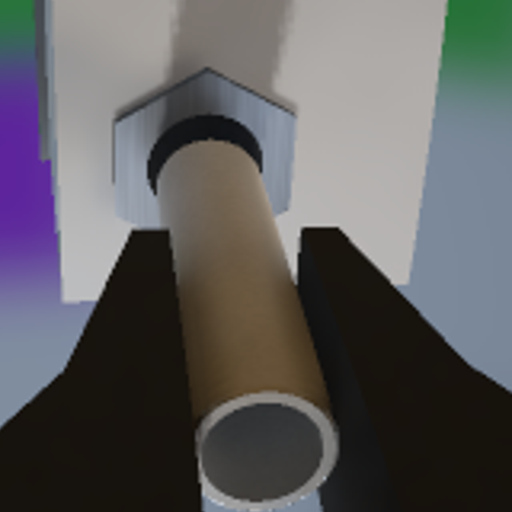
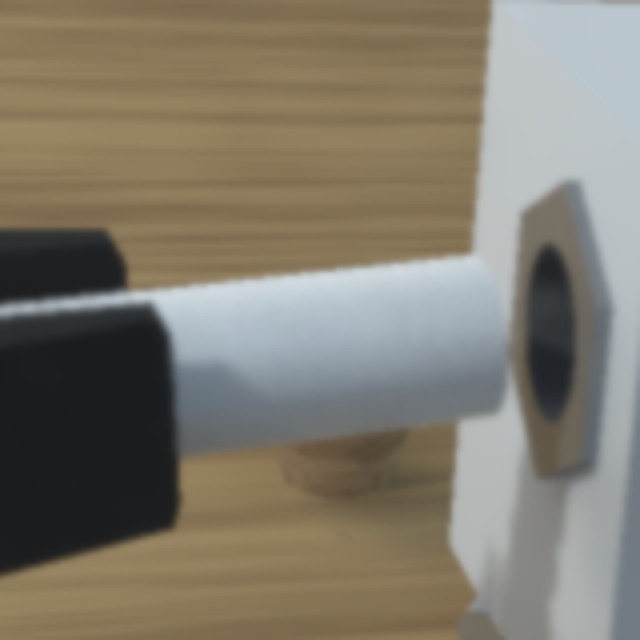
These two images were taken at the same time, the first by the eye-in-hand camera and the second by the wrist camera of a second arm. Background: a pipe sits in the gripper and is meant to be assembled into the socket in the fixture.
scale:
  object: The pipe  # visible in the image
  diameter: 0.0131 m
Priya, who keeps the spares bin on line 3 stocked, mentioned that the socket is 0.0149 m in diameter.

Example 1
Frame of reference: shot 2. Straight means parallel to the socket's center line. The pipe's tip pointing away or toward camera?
away
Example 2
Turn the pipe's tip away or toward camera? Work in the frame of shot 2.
toward
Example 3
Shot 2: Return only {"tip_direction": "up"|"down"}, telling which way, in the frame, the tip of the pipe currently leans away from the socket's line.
{"tip_direction": "up"}
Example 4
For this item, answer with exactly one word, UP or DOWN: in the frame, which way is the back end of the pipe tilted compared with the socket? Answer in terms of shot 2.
DOWN
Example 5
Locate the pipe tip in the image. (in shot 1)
(209, 189)
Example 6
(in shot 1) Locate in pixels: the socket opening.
(205, 167)
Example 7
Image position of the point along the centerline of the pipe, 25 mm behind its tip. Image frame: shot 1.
(230, 289)
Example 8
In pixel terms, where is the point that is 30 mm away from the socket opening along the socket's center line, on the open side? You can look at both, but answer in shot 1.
(248, 301)
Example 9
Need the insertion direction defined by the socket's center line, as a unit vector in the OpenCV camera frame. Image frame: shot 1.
[-0.05, -0.56, 0.82]
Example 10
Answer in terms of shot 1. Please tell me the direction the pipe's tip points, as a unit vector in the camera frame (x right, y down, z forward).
[0.02, -0.49, 0.87]
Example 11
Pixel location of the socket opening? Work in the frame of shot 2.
(549, 333)
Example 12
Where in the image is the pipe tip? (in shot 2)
(482, 336)
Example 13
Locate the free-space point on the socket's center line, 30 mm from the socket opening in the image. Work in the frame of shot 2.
(176, 338)
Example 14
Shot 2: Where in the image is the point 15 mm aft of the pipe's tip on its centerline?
(299, 358)
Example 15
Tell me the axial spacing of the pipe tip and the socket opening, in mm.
5.7
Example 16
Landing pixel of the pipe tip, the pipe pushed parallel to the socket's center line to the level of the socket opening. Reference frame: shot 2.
(551, 335)
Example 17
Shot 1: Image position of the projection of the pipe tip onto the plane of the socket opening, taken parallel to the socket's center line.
(202, 167)
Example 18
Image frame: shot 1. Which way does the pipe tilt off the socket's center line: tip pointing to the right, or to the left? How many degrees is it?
2.5° right
